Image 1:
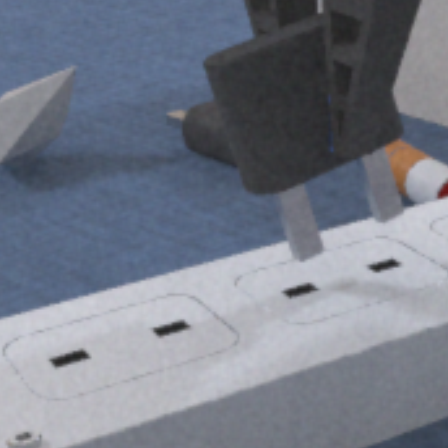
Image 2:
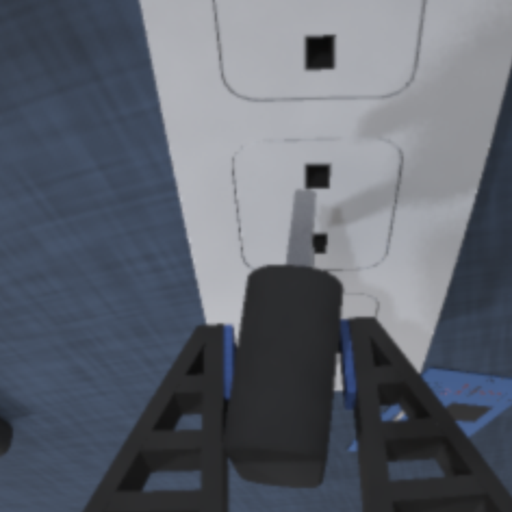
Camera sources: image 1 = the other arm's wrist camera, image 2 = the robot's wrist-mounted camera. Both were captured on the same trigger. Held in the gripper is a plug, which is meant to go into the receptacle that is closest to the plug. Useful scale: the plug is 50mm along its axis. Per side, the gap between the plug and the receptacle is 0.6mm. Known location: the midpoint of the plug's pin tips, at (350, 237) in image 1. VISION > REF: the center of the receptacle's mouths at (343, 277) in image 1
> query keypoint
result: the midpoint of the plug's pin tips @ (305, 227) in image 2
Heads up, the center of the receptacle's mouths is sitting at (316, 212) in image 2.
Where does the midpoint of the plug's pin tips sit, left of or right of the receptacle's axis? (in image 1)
Right

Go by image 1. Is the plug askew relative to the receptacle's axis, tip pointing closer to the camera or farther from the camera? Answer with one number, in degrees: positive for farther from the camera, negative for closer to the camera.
-3.4

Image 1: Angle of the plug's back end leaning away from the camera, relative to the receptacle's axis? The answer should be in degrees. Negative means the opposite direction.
3.4

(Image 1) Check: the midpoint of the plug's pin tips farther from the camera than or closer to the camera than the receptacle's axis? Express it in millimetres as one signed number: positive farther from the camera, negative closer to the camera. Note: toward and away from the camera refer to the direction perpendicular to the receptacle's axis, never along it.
4.5
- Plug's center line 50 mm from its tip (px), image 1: (285, 33)
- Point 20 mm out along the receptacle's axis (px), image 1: (337, 195)
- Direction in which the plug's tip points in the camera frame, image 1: [0.27, 0.94, 0.22]
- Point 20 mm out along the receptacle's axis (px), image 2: (323, 286)
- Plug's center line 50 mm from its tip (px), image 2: (277, 469)
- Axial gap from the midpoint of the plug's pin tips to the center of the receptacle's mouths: 8.0 mm
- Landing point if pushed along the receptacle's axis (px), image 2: (303, 199)
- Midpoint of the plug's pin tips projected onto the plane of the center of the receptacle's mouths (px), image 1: (352, 269)

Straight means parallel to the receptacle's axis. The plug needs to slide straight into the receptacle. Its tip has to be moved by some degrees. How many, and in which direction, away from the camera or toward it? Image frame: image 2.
9.4 degrees, away from the camera.

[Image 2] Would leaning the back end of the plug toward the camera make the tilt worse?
No
